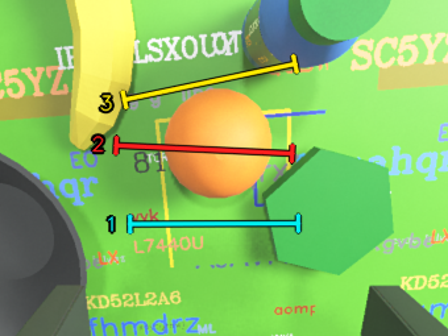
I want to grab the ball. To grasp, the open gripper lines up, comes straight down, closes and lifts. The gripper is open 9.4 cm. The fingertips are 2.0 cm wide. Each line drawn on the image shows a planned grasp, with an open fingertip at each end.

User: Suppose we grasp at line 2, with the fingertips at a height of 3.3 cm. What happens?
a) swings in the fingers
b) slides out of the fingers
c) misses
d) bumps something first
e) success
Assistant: e
